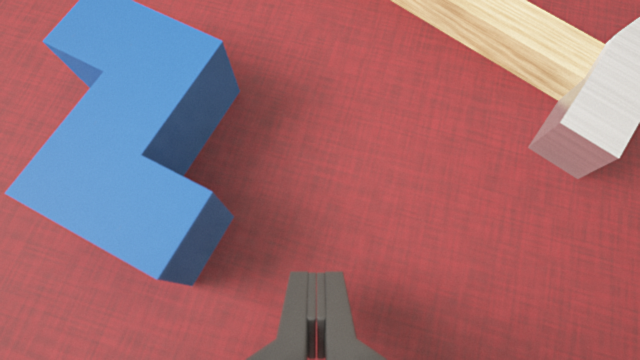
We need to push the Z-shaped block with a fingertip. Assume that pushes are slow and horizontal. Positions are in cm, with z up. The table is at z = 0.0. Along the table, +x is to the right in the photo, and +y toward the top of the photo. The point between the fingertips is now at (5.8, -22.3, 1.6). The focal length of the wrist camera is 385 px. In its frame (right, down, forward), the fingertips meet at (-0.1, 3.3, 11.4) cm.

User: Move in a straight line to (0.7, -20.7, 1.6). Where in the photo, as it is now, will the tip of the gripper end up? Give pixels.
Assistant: (152, 236)

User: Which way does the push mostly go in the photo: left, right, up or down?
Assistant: left

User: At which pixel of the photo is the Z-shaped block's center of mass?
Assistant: (142, 133)

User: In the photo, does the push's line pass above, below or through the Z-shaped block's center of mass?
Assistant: Below it

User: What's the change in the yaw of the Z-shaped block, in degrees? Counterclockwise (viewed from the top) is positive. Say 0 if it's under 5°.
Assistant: -17
